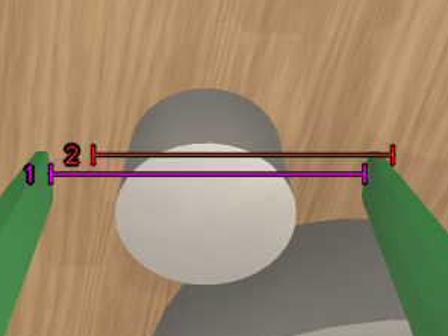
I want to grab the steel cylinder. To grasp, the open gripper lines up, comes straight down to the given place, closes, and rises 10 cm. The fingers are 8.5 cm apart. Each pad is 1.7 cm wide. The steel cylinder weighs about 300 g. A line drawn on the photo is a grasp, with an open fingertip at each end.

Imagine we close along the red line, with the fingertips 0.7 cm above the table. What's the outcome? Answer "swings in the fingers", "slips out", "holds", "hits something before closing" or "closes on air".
holds
